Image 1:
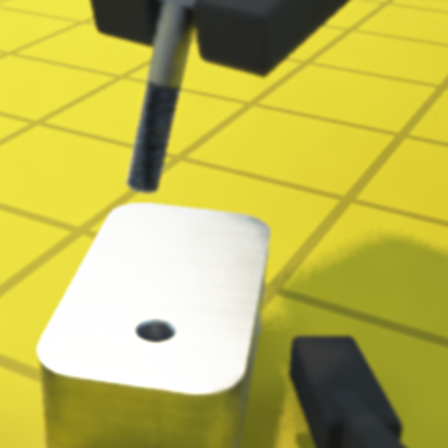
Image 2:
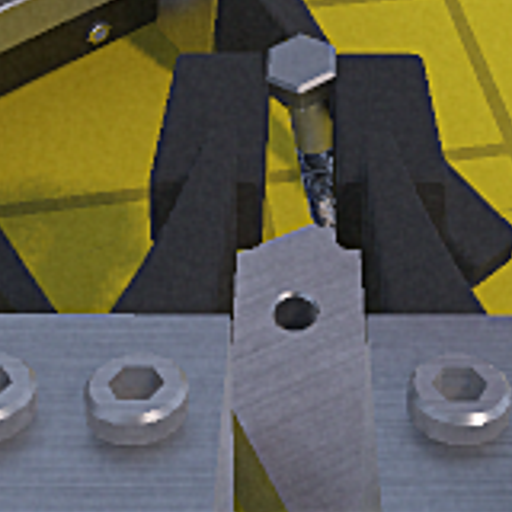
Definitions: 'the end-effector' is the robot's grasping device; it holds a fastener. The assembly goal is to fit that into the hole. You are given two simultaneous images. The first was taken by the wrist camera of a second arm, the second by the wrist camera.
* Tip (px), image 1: (142, 186)
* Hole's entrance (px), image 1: (155, 330)
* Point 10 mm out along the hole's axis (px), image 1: (156, 276)
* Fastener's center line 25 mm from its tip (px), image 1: (179, 12)
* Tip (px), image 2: (328, 212)
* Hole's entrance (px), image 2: (294, 311)
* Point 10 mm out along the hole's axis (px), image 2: (294, 265)
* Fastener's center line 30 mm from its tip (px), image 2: (299, 61)
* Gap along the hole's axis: 2.3 cm
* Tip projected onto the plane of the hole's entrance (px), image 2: (325, 320)
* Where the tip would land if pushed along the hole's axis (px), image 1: (141, 315)

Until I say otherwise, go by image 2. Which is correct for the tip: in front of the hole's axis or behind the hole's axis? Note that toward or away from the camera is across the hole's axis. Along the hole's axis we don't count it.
In front

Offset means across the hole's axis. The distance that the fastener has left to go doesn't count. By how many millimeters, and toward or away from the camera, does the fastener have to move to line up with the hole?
2 mm away from the camera.

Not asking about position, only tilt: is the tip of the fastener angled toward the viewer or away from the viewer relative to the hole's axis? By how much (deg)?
Away, 8 degrees

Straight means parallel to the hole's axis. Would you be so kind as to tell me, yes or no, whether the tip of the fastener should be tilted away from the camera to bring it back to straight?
No

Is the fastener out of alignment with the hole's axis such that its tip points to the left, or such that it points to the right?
Right

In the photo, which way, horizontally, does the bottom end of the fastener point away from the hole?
Right

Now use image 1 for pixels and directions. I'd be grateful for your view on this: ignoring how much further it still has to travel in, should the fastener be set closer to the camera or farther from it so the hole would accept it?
closer

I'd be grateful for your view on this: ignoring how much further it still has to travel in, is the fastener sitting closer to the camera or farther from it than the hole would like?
farther

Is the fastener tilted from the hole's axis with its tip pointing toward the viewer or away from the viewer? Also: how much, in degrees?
Toward, 1 degree
